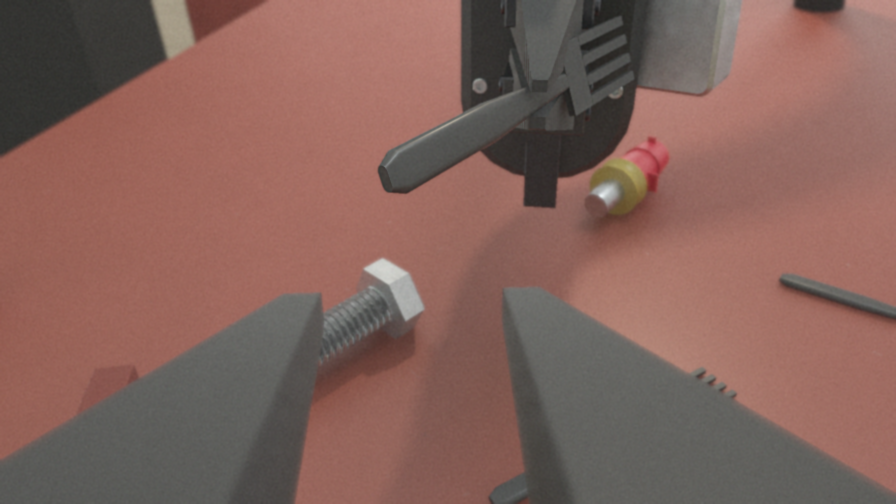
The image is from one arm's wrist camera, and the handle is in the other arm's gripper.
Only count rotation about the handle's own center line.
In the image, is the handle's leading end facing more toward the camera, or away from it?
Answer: toward

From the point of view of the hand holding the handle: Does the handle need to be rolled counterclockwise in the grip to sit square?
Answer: yes
